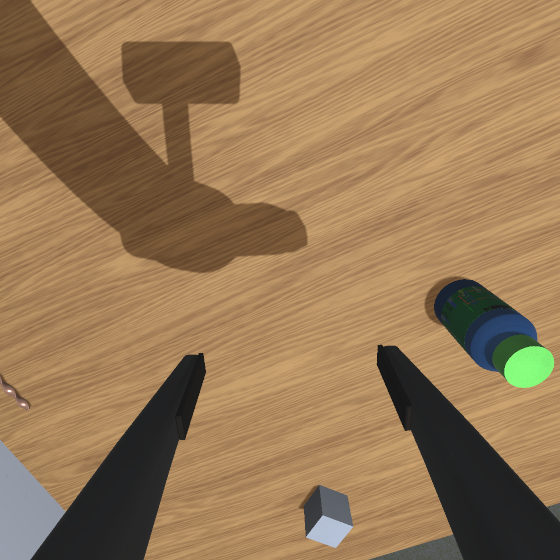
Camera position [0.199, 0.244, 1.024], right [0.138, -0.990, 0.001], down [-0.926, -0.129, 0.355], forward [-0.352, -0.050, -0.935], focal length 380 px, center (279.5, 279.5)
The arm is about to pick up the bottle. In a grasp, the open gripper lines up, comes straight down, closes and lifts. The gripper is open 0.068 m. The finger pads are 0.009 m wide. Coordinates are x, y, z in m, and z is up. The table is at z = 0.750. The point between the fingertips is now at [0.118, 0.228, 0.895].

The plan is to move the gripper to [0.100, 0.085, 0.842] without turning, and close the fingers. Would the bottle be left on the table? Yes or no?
Yes
